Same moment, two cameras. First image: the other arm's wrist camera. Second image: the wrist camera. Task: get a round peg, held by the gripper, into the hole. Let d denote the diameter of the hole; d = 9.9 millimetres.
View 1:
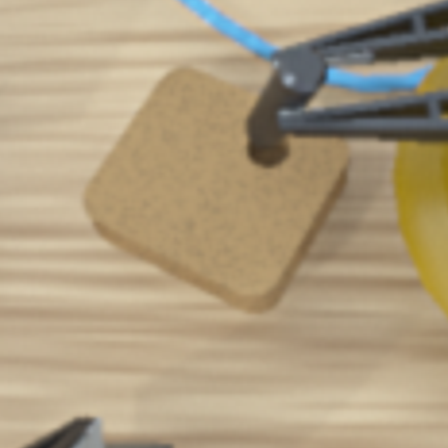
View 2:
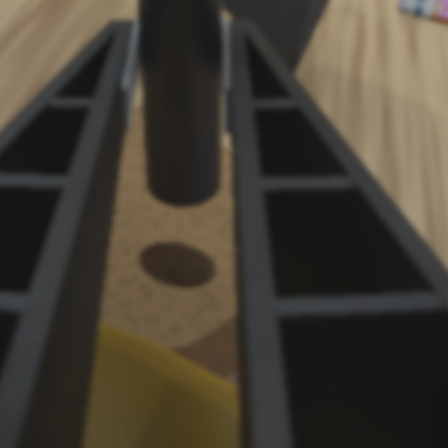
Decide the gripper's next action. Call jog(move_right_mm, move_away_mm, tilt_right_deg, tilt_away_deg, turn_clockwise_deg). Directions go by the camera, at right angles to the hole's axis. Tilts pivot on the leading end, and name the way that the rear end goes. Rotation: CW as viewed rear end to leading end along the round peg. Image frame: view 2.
jog(1.3, -0.2, 10, 15, 0)
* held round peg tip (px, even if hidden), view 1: (264, 129)
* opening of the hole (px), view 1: (268, 148)
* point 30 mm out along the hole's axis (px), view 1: (260, 74)
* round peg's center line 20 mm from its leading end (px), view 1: (286, 95)
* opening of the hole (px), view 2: (177, 264)
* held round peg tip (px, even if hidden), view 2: (183, 188)
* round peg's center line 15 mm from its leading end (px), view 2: (181, 93)
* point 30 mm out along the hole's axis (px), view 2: (227, 50)
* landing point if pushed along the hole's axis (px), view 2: (167, 260)
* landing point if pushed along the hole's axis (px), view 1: (267, 153)
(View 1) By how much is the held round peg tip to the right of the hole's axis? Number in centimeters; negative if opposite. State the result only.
-0.04
